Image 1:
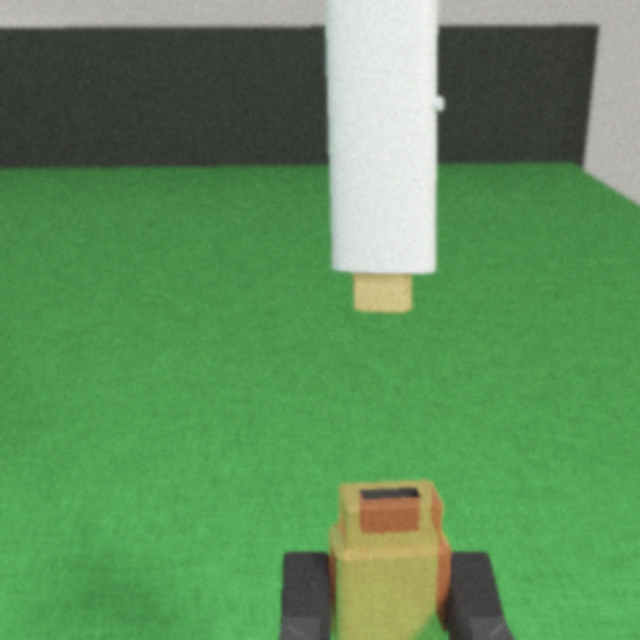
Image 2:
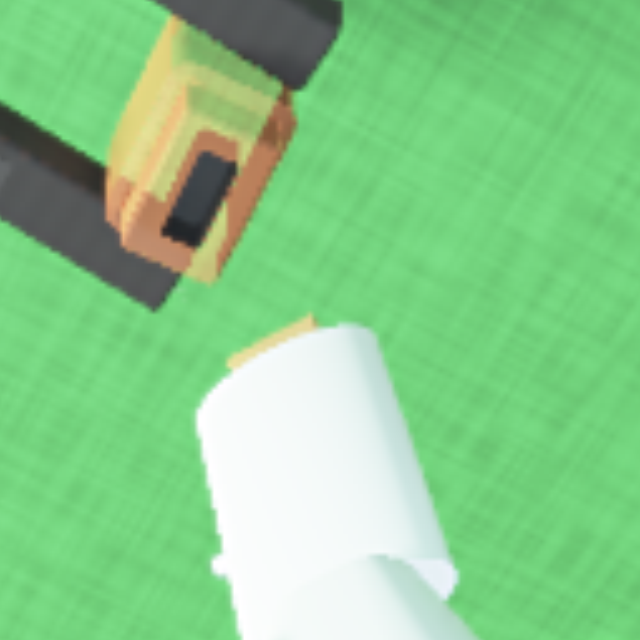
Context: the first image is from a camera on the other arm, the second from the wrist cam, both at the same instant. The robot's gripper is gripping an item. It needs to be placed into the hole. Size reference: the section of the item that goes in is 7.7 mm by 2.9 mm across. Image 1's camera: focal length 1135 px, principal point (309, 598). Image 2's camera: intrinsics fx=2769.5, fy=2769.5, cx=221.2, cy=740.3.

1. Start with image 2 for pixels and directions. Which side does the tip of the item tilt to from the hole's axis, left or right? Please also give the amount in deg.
left, 5.5°
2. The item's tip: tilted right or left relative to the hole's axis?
left
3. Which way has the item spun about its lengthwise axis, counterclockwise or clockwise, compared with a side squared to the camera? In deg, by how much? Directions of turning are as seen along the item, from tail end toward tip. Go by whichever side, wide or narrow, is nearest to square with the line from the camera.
counterclockwise, 13.7°
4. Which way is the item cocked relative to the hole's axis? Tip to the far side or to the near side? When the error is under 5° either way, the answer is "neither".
neither
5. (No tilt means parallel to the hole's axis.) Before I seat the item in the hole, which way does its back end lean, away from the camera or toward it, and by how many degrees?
Away from the camera, by 1.8 degrees.
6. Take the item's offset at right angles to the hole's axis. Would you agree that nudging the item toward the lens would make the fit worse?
No
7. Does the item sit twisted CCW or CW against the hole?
It sits twisted 36.3° CW.
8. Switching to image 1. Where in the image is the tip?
(383, 309)
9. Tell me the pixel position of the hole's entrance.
(389, 493)
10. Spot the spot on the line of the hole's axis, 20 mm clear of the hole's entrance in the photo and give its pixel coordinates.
(393, 360)
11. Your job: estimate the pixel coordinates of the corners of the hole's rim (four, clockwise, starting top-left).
(358, 489), (416, 486), (421, 497), (362, 500)
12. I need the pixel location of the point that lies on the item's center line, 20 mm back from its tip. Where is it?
(381, 159)
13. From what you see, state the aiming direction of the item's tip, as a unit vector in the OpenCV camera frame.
[0.04, 0.92, 0.39]
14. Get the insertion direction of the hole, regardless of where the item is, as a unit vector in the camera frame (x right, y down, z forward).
[0.01, 0.88, 0.47]
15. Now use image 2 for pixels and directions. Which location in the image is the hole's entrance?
(200, 200)
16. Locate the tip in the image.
(278, 349)
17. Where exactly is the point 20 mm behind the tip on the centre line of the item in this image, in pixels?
(310, 470)
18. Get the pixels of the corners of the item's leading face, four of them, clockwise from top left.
(227, 357), (312, 313), (328, 341), (244, 385)
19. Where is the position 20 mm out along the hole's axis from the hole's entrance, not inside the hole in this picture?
(200, 293)
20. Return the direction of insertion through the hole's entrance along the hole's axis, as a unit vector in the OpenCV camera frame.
[-0.01, -0.54, 0.84]
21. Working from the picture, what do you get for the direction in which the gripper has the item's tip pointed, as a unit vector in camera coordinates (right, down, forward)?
[-0.10, -0.57, 0.82]
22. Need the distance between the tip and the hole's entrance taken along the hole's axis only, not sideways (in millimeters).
25.6 mm
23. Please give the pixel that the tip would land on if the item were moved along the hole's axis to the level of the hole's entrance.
(270, 225)
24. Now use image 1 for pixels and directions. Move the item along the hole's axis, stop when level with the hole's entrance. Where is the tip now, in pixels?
(379, 476)
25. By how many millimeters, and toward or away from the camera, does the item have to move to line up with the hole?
6.4 mm toward the camera.
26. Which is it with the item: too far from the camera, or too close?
Too far from the camera, 6.4 mm.
